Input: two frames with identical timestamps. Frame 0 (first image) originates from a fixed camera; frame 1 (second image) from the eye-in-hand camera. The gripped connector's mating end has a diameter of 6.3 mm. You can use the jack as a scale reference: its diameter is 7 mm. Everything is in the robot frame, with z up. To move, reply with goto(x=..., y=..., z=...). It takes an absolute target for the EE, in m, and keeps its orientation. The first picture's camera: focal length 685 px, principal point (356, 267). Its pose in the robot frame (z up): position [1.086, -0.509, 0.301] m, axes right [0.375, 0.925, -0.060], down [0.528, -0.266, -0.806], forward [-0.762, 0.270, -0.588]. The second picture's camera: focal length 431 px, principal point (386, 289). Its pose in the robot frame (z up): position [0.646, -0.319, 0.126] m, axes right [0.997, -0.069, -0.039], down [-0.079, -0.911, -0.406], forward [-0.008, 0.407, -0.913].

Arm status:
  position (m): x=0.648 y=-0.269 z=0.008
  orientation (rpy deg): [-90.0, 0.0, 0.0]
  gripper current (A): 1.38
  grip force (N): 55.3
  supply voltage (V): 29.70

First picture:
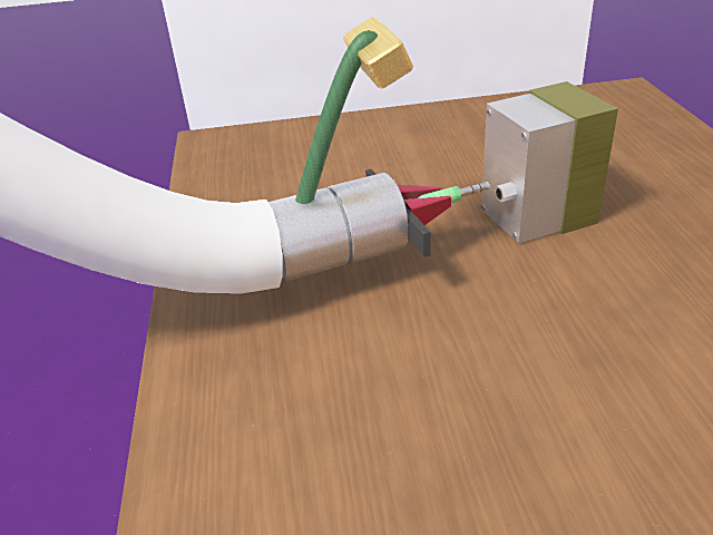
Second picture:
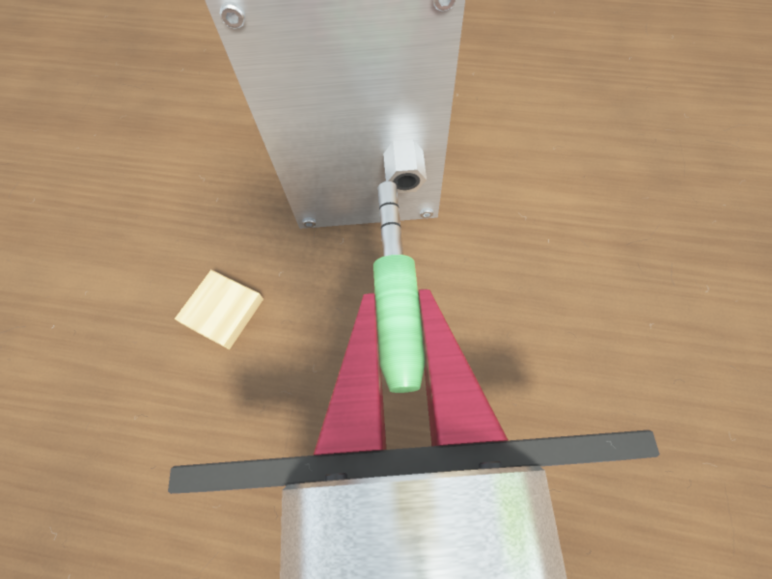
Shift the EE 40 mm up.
goto(x=0.648, y=-0.269, z=0.048)
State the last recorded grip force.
55.3 N
